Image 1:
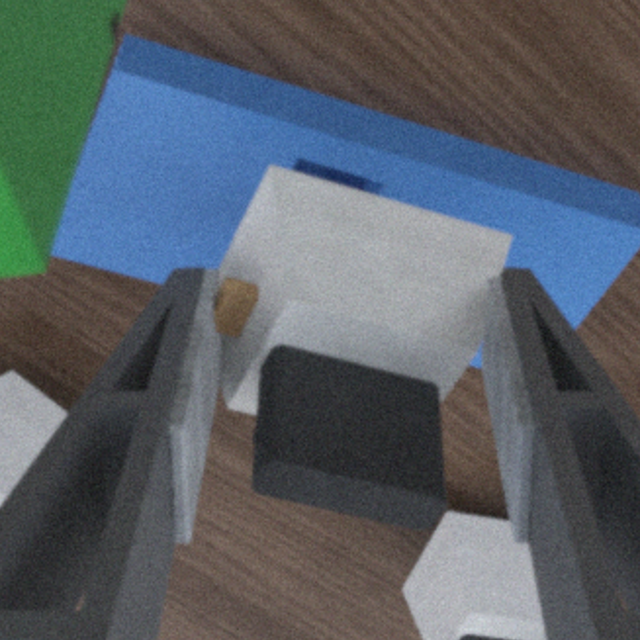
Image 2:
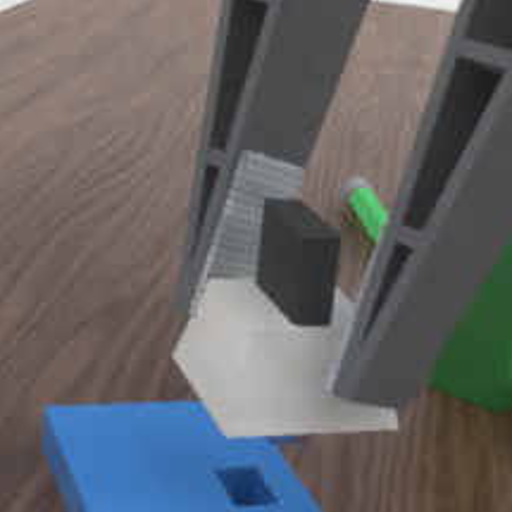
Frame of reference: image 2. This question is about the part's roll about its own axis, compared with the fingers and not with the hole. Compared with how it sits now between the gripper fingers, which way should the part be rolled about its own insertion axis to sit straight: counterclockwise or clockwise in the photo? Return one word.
counterclockwise

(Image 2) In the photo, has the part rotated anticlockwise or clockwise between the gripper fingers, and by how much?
It has rotated 22° clockwise between the fingers.

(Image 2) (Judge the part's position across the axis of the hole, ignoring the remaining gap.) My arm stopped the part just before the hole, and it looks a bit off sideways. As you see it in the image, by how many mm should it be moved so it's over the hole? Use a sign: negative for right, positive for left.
+4.0 mm
